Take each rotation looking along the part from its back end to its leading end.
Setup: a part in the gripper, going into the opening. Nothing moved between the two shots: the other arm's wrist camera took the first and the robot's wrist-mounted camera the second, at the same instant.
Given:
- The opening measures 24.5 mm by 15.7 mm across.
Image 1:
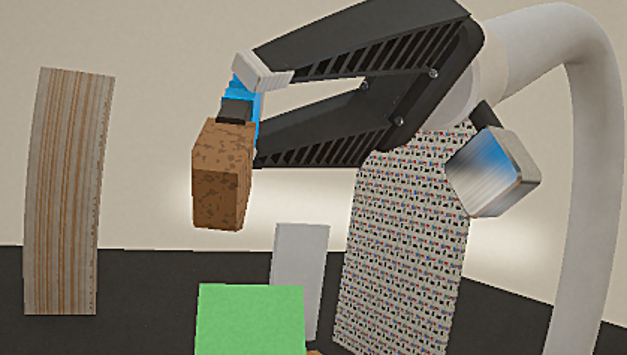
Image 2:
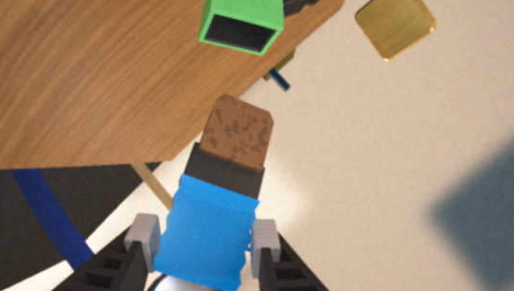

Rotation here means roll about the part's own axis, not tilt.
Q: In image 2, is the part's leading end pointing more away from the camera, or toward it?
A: Away
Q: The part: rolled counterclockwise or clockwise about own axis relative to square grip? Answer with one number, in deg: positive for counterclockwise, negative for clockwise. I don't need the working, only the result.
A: -16
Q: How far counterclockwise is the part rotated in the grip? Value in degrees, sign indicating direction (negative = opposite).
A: -16
